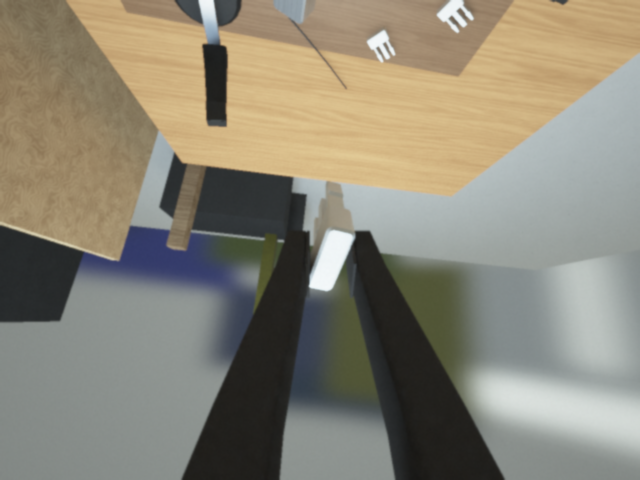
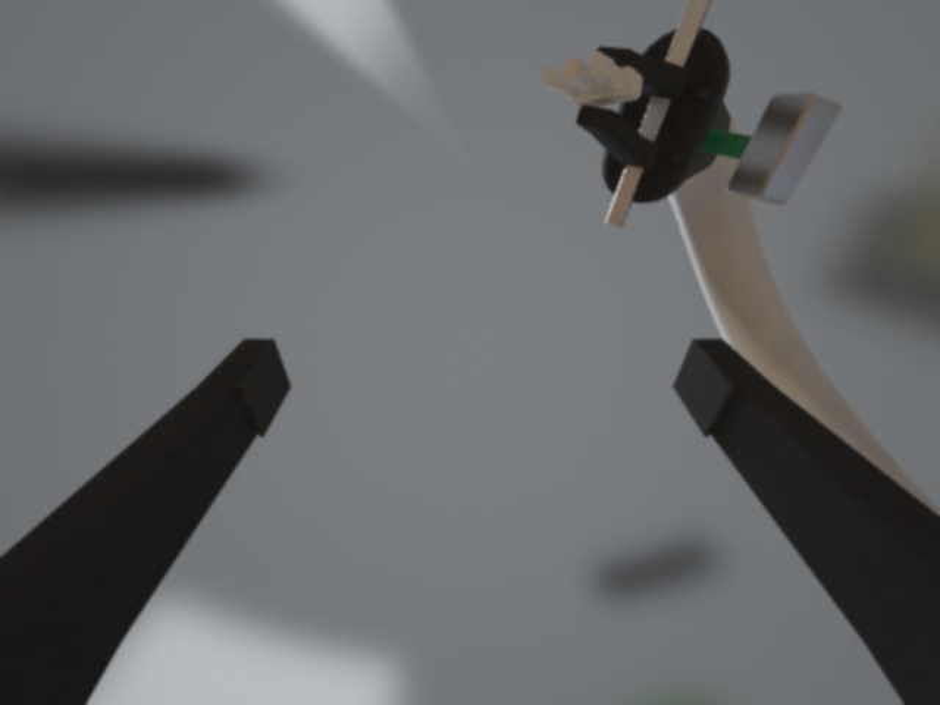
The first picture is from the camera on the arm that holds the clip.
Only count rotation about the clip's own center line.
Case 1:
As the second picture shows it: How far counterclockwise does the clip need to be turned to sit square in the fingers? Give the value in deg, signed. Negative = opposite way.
-16
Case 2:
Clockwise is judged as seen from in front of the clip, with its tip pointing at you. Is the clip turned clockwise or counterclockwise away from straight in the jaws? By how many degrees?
Counterclockwise, 16°
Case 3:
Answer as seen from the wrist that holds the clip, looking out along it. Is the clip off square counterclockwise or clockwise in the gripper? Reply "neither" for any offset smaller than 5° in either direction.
Clockwise
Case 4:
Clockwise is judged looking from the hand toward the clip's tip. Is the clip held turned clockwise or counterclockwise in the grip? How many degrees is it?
Clockwise, 16°
